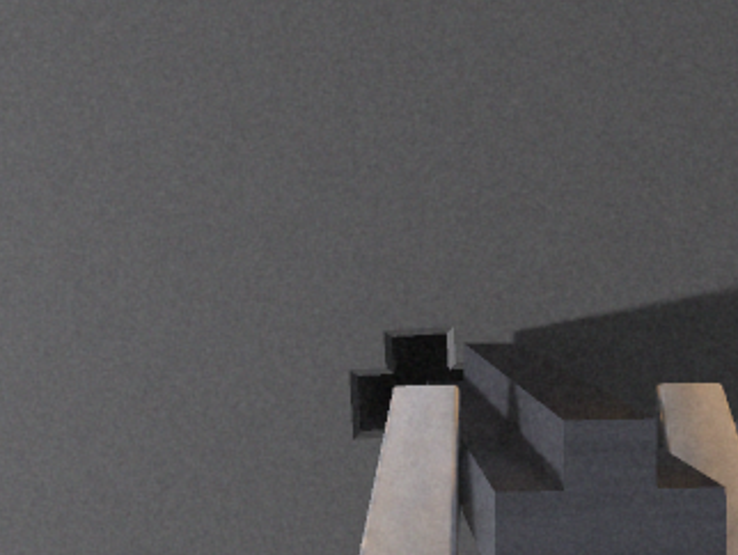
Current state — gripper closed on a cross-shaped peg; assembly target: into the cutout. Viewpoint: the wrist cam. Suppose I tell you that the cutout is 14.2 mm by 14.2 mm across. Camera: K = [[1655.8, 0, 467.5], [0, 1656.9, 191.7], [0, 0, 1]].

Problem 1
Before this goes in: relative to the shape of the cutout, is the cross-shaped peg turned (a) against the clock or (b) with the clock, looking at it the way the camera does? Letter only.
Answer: b

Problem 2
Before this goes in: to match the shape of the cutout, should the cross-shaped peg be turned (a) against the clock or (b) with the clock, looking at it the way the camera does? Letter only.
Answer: a

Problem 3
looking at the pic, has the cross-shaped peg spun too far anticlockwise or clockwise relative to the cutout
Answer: clockwise

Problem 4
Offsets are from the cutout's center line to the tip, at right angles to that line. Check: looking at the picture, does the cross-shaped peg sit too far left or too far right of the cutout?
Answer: Too far right

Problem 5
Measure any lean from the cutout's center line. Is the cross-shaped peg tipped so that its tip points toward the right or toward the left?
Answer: Its tip points toward the left.

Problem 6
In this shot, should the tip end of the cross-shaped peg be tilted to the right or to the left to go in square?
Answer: It should be tilted to the right.
